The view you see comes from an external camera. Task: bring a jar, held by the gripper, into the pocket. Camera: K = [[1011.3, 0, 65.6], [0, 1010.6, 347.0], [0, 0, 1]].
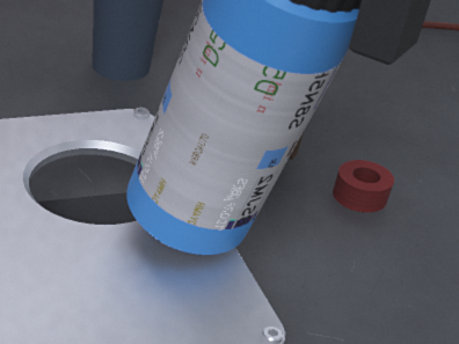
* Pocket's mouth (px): (97, 180)
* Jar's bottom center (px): (185, 211)
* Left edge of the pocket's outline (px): (29, 171)
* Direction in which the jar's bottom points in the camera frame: [-0.25, 0.60, 0.76]
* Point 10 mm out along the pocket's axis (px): (99, 154)
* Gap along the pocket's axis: 4 mm
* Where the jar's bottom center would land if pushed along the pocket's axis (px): (183, 222)
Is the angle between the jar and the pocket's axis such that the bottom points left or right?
Left
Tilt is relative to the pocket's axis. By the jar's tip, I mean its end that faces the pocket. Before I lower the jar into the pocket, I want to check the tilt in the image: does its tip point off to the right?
No
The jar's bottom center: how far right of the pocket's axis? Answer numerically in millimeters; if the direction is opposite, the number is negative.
30
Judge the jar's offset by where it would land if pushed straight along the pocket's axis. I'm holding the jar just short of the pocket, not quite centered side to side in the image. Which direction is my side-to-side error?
Rightward.
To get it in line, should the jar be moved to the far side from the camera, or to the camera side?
To the far side from the camera, 17 mm.
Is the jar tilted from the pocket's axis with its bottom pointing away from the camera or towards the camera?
Away
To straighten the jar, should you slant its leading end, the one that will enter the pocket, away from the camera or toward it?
toward
